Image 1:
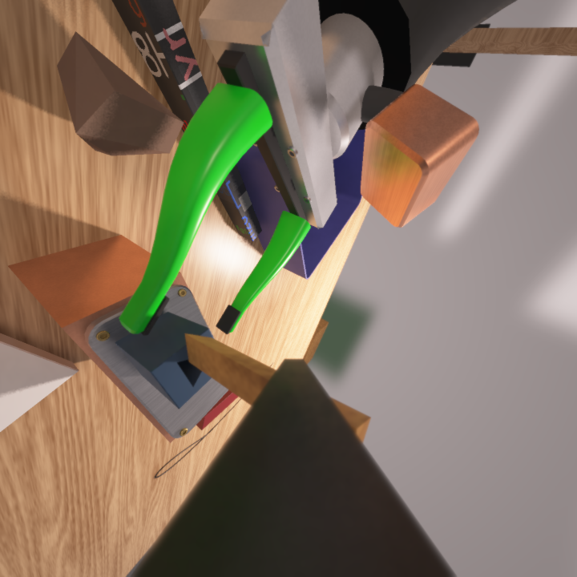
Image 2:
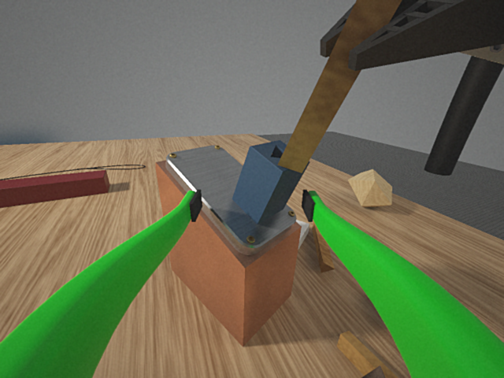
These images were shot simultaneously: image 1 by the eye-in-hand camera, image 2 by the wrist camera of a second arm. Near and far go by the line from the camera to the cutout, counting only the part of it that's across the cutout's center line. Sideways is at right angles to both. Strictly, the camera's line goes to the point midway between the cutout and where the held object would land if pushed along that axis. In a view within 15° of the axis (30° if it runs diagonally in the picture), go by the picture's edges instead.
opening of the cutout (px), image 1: [194, 367]
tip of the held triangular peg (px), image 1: [195, 344]
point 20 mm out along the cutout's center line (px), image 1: [224, 386]
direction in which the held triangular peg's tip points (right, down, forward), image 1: [-0.80, -0.15, 0.58]
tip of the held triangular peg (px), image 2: [289, 165]
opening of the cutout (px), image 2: [281, 153]
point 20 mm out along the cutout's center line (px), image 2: [297, 117]
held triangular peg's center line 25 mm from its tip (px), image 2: [314, 116]
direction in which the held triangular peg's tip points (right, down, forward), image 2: [-0.32, 0.75, 0.59]
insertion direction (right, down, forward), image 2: [-0.30, 0.74, 0.61]
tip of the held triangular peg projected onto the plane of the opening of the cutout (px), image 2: [288, 165]
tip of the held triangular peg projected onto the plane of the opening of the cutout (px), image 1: [195, 344]
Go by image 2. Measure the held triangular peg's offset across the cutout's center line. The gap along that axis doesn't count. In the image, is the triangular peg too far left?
No
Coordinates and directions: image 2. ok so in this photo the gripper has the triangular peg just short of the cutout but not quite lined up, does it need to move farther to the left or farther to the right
farther to the left
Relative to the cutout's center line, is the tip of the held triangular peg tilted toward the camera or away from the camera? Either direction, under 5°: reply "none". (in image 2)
none
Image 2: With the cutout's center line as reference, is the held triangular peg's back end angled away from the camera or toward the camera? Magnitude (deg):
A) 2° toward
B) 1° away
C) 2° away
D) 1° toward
C
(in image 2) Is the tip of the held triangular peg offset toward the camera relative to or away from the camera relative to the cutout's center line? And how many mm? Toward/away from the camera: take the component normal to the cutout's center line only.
toward, 8 mm
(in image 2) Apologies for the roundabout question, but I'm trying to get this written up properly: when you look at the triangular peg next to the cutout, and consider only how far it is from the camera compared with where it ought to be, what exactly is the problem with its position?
It's too close to the camera
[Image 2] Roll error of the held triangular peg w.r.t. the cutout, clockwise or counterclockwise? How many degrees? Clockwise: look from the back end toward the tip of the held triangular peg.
clockwise, 18°
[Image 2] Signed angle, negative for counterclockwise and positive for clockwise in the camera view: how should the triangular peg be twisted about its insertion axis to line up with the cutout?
-18°
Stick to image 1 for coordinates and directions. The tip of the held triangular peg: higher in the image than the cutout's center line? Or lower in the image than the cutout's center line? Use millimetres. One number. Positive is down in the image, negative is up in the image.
-8
